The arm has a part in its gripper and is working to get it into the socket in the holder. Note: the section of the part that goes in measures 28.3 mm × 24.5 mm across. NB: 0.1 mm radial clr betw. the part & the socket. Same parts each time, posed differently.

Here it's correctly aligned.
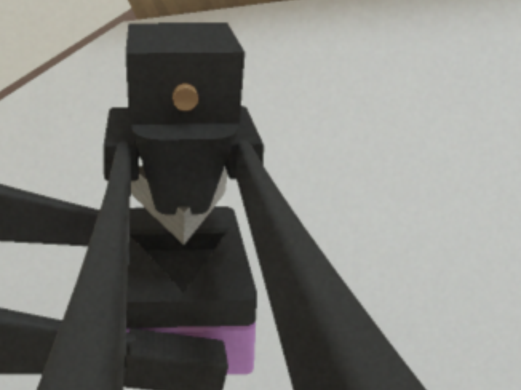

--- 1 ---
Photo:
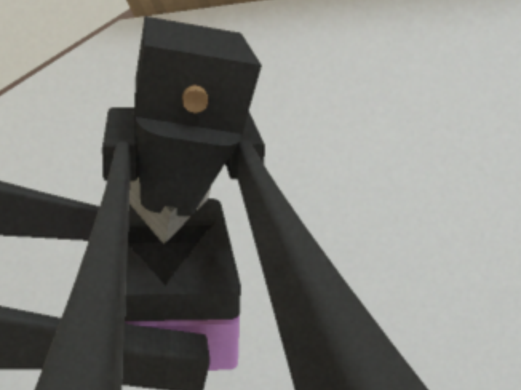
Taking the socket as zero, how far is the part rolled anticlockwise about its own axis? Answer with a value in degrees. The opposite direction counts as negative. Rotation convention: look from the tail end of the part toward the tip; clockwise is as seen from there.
0
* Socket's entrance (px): (163, 240)

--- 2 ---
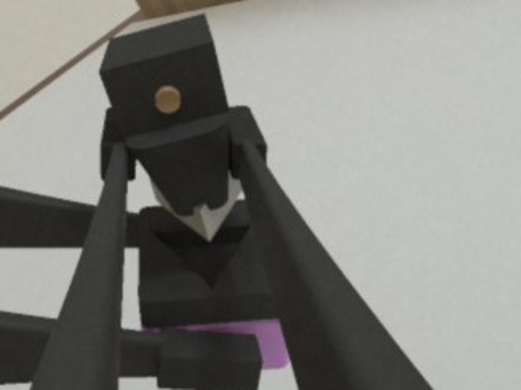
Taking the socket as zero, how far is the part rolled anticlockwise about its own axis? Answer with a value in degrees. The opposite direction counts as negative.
-2
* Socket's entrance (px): (204, 243)
